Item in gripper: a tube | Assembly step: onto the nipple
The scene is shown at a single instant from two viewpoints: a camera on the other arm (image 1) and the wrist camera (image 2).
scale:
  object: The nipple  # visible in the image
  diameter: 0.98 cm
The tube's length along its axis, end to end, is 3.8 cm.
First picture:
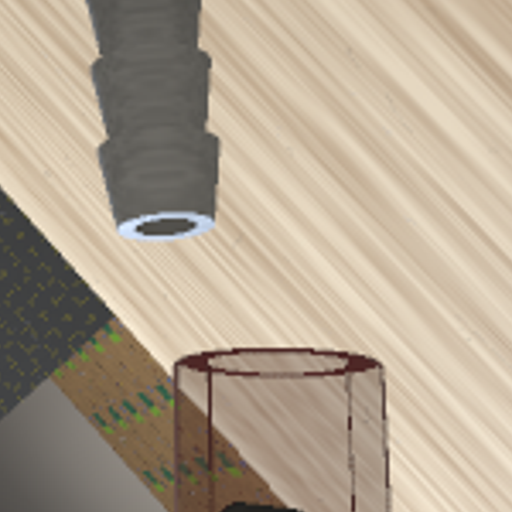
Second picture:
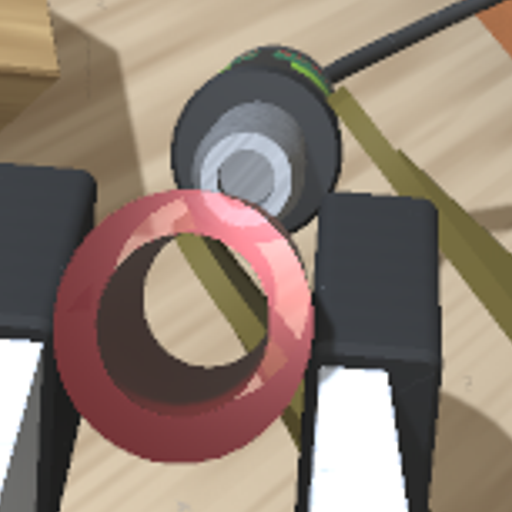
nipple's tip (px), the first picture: (165, 227)
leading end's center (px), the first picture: (277, 363)
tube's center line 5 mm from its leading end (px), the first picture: (279, 432)
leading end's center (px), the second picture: (210, 296)
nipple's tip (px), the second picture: (246, 179)
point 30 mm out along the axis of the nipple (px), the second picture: (230, 218)
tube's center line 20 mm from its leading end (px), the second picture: (197, 309)
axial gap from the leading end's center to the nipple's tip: 12.0 mm
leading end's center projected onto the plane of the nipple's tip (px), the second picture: (217, 274)
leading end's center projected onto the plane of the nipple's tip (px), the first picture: (259, 207)

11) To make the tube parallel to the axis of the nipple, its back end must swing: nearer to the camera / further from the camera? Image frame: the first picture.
nearer

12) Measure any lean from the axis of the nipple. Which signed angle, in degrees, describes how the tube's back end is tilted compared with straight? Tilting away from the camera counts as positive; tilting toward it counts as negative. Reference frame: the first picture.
+3.3°

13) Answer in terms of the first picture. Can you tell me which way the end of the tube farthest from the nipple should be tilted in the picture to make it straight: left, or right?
Right

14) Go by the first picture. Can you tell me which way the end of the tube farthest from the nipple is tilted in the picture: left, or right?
Left

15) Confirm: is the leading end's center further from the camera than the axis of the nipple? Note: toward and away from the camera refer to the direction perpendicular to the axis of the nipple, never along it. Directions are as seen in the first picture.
no

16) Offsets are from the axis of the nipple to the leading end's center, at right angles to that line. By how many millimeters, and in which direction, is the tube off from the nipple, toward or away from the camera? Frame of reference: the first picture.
3.3 mm toward the camera
